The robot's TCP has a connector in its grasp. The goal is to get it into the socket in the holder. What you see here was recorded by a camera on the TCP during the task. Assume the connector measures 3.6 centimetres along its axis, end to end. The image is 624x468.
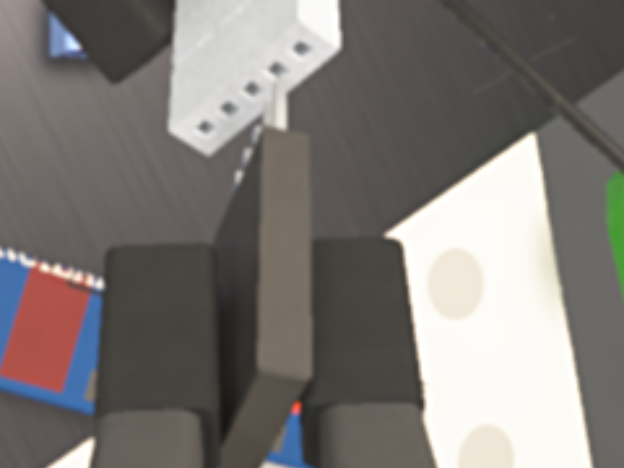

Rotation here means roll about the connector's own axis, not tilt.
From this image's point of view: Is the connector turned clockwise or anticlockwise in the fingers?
clockwise

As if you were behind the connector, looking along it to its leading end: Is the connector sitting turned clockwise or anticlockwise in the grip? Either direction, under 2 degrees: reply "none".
clockwise
